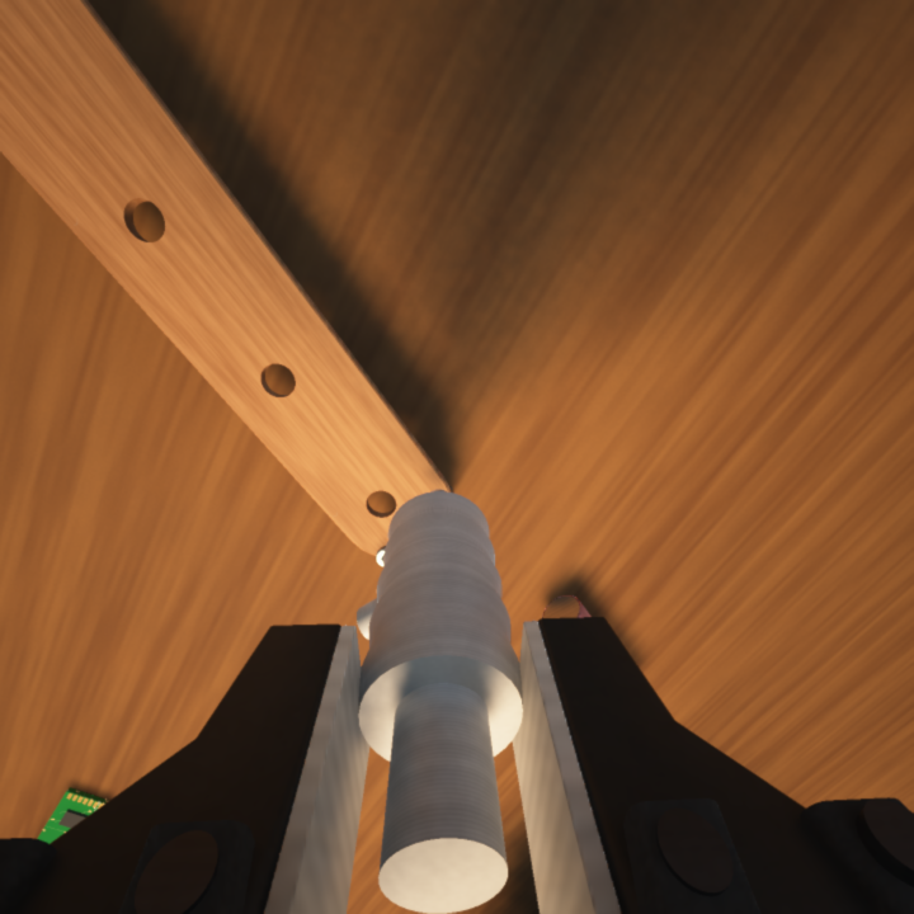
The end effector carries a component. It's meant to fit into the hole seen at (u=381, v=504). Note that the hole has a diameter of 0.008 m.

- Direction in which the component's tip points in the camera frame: [-0.05, -0.36, 0.93]
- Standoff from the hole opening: 6.9 mm
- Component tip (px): [438, 502]
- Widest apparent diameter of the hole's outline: 31 px
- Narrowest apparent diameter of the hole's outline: 27 px
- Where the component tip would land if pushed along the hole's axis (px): [438, 490]
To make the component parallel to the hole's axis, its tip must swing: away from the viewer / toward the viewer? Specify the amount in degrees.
0°
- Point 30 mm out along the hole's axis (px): [362, 574]
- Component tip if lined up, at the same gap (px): [377, 517]
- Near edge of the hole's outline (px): [382, 490]
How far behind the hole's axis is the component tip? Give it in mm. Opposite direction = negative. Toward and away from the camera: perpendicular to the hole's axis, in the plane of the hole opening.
-6.2
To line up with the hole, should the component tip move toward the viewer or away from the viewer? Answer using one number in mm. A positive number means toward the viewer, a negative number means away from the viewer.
-6.2
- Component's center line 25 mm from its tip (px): [439, 562]
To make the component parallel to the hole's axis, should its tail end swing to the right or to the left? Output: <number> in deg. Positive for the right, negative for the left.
0
